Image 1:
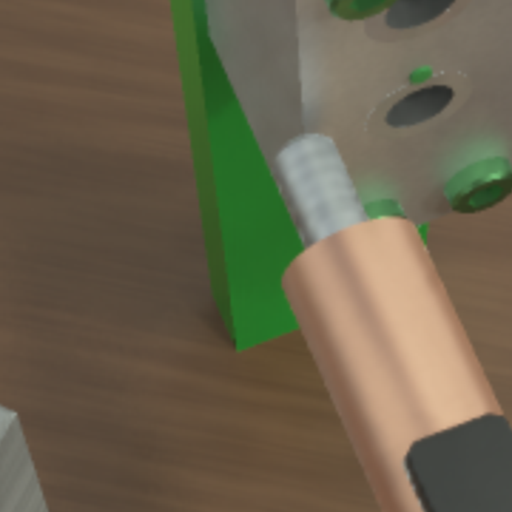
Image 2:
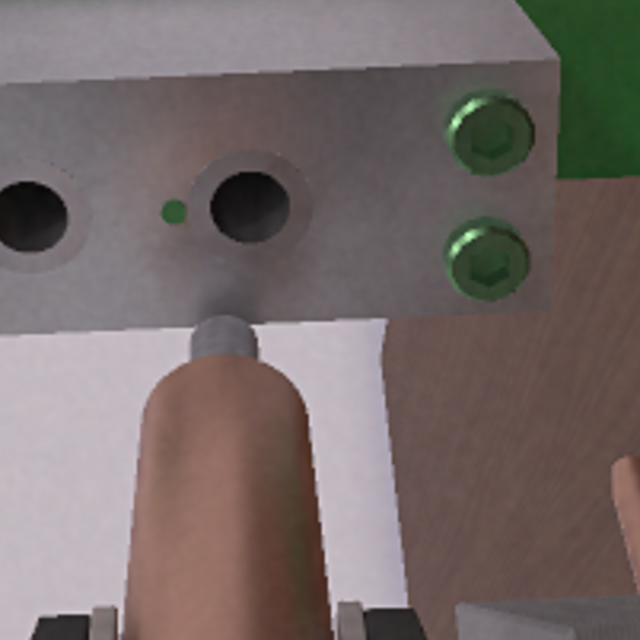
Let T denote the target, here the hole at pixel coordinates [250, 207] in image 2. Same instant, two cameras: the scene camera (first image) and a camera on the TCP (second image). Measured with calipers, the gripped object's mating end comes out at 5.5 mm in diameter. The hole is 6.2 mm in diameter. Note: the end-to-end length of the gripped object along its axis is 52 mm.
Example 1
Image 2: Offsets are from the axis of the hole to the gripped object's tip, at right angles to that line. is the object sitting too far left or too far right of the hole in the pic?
too far left
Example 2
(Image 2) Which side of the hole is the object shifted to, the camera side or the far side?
The far side, 11.2 mm.
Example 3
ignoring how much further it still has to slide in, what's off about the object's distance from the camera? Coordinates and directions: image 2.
it's too far
